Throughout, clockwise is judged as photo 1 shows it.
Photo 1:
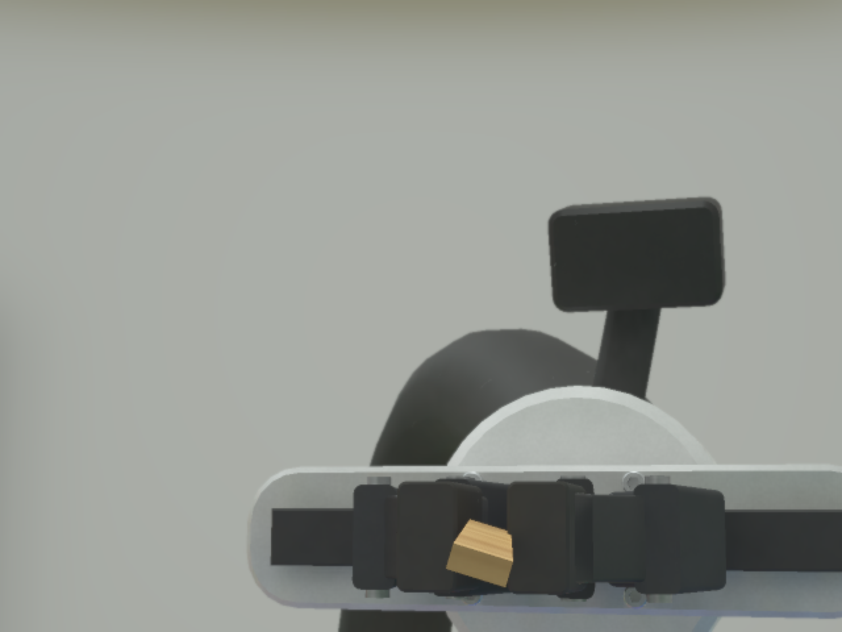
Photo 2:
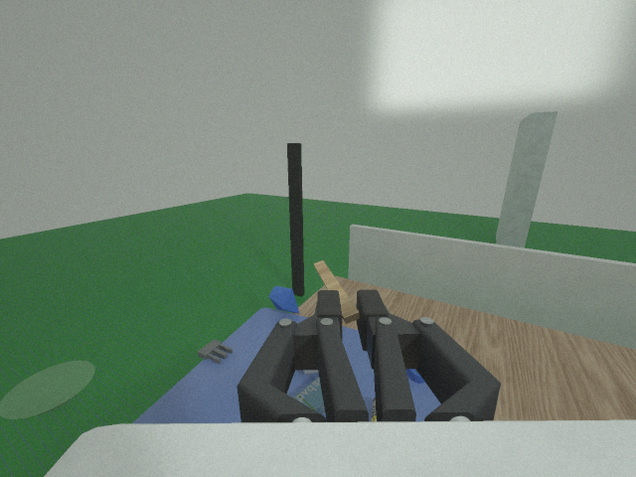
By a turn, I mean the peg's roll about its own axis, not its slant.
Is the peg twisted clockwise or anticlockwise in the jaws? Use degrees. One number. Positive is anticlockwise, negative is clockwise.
-17.1
